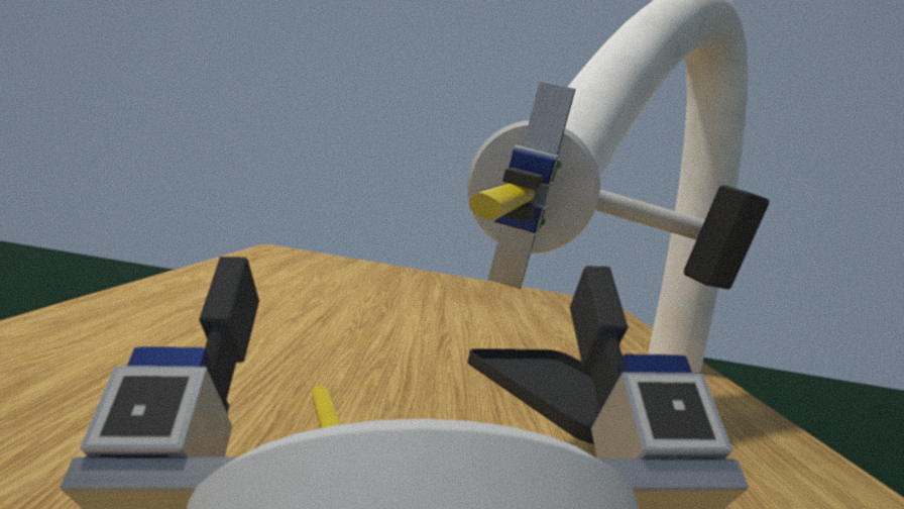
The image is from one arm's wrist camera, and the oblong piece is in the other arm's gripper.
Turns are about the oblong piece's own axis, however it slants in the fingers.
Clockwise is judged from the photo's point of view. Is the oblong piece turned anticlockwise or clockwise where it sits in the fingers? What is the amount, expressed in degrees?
clockwise, 12°

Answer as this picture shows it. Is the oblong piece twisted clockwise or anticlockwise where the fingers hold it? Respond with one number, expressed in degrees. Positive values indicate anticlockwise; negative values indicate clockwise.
-12

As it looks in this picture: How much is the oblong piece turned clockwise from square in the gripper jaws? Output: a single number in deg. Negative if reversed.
12

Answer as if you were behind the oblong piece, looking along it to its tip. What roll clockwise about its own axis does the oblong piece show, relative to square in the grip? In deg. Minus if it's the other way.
-12
